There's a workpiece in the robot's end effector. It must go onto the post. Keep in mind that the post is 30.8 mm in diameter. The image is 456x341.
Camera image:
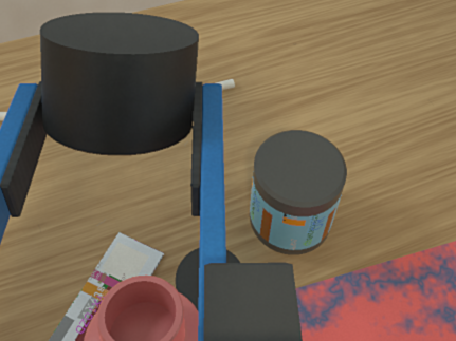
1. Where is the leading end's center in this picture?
x=119, y=122
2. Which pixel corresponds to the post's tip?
x=140, y=312
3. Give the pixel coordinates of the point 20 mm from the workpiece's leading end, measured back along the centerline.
x=121, y=45
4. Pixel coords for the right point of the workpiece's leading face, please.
x=191, y=120
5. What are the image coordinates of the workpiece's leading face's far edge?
x=112, y=95
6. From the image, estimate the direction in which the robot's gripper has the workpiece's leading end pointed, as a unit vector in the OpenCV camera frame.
[-0.09, 0.93, 0.35]
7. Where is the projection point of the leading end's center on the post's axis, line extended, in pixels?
x=111, y=122
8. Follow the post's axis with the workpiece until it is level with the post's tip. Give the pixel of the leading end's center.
x=146, y=312
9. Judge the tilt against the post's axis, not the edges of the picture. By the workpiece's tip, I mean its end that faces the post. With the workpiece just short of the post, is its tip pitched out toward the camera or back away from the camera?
Out toward the camera
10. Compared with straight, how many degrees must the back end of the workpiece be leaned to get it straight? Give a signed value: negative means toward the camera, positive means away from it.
-17.3°
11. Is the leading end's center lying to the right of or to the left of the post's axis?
Right
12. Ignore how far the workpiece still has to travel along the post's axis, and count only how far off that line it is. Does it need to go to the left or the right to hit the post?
left
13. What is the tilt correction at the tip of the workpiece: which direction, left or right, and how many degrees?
Right, 8.4°
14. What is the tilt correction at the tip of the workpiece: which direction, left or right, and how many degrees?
Right, 8.4°
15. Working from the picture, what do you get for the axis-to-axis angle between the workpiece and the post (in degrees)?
19.2 degrees
